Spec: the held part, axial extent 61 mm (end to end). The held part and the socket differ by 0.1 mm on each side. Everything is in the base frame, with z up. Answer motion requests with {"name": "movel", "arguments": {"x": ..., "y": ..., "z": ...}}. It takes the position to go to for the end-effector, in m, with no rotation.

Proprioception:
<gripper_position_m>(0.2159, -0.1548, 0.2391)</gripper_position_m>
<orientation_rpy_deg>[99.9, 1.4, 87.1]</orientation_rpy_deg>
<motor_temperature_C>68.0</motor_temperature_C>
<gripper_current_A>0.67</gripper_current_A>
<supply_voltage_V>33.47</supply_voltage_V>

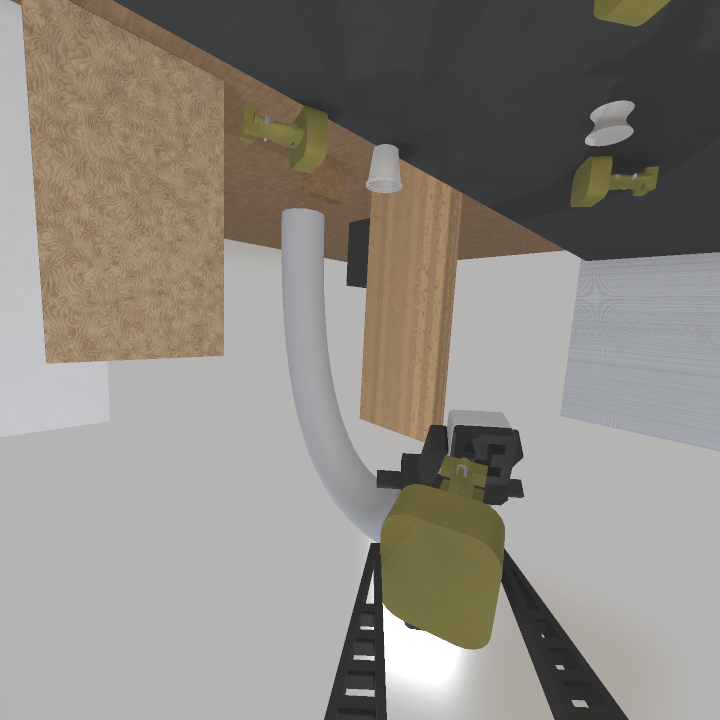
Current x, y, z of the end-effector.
(0.2159, -0.1548, 0.2391)
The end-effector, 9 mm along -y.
{"name": "movel", "arguments": {"x": 0.2159, "y": -0.1638, "z": 0.2391}}
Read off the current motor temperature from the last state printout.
68.0 C
